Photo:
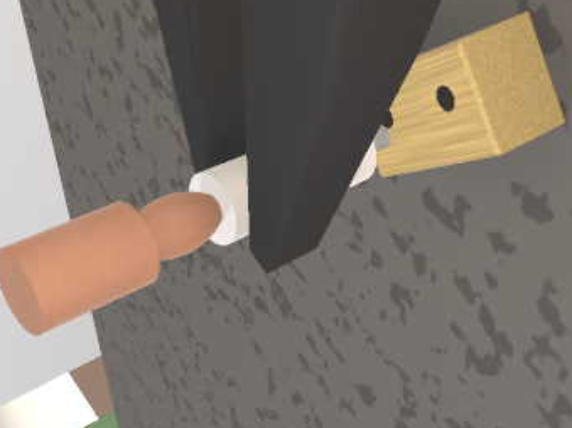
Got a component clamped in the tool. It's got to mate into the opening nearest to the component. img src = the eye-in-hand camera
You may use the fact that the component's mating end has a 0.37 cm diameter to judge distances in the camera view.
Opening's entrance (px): (445, 98)
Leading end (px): (382, 136)
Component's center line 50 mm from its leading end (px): (98, 258)
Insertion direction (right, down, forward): [0.83, -0.44, 0.34]
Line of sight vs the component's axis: 47.3 degrees
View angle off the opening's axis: 53.4 degrees
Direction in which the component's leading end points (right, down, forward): [0.76, -0.40, 0.51]
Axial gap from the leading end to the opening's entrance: 15.1 mm
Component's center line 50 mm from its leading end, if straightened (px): (83, 276)
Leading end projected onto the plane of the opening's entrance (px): (457, 101)
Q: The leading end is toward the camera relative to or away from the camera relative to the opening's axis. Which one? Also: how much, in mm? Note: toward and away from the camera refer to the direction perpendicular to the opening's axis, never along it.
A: Toward, 2.5 mm
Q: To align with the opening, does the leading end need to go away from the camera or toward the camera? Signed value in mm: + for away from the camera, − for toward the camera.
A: 2.5
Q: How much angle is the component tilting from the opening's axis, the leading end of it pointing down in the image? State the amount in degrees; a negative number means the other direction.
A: 1.5
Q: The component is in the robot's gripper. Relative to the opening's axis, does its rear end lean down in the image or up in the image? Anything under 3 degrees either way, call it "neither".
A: neither
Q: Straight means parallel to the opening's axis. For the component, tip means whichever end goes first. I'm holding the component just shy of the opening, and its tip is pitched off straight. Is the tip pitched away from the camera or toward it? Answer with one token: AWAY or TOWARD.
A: AWAY
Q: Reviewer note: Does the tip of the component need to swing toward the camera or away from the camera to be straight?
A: The tip needs to swing 10.5° toward the camera.
